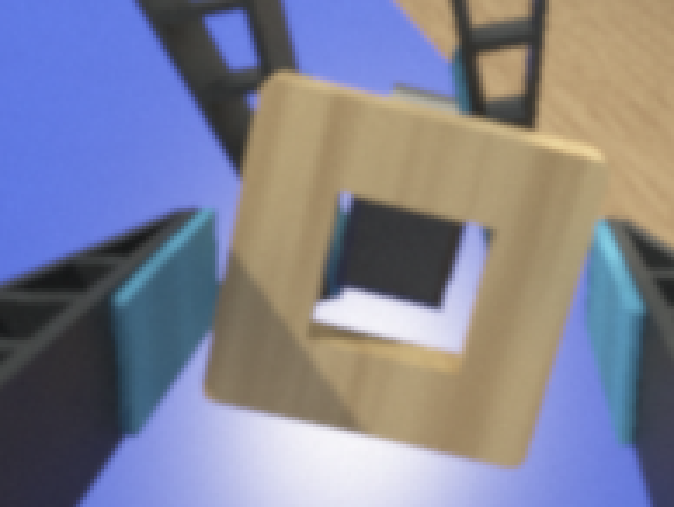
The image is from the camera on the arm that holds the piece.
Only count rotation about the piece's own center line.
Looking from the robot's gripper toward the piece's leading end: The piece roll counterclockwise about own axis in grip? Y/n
No
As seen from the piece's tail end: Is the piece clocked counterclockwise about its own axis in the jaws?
No
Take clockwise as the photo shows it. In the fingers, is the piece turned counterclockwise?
No
